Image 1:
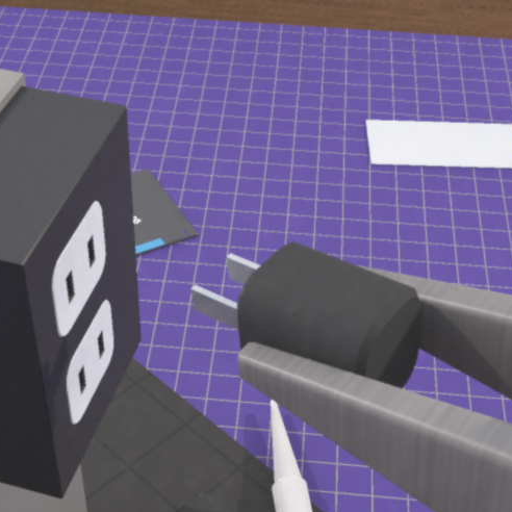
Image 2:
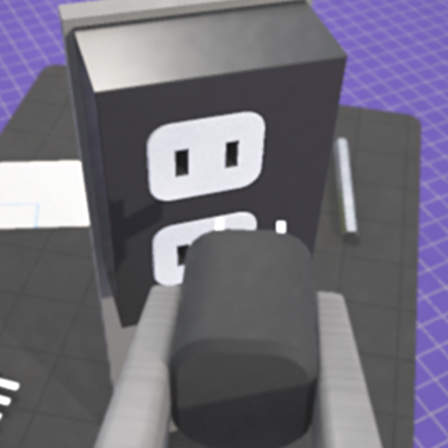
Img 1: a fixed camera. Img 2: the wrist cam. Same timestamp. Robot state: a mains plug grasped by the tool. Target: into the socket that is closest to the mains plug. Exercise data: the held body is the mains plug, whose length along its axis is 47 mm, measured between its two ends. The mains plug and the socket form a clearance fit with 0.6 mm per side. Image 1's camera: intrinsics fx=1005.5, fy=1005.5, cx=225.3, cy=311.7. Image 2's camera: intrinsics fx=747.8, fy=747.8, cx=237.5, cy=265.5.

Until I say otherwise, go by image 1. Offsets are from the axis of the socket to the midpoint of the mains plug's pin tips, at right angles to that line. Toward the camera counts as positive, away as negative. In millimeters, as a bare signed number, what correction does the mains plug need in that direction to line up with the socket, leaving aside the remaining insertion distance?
-4
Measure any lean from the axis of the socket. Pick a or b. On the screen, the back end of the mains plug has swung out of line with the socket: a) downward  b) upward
a
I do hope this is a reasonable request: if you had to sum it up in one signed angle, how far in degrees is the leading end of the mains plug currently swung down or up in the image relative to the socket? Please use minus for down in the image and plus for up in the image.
+9.5°
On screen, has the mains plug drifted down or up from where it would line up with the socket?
Up
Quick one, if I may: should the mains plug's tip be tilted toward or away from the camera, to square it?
Toward
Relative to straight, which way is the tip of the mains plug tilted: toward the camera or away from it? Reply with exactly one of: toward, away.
away
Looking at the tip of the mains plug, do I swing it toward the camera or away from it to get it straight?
Toward
